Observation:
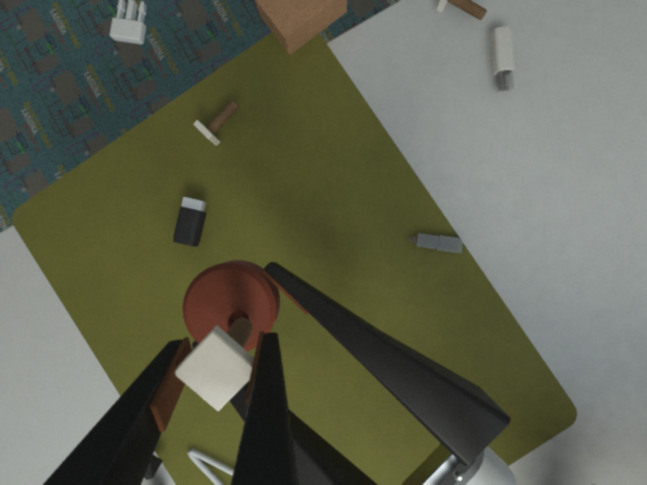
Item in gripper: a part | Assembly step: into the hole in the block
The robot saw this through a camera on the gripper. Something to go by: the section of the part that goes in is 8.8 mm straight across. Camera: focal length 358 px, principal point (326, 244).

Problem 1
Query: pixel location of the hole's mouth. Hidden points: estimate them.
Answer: (238, 321)
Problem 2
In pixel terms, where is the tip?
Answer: (243, 326)
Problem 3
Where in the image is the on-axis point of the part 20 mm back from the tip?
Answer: (231, 346)
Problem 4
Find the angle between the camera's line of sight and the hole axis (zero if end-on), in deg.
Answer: 19
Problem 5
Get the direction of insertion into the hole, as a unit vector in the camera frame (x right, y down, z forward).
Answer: [-0.01, -0.04, 1.00]
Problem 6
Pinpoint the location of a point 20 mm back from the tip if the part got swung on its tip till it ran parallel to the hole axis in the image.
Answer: (231, 341)
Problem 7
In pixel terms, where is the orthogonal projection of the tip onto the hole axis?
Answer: (235, 324)
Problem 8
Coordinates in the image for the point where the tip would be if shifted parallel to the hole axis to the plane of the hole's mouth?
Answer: (245, 324)
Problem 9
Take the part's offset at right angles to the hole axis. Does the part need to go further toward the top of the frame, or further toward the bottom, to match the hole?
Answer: Further toward the top
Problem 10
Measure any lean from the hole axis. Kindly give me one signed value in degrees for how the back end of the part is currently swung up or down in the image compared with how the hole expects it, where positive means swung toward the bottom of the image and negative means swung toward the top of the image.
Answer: +5°
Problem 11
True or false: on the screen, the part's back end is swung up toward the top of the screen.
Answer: False
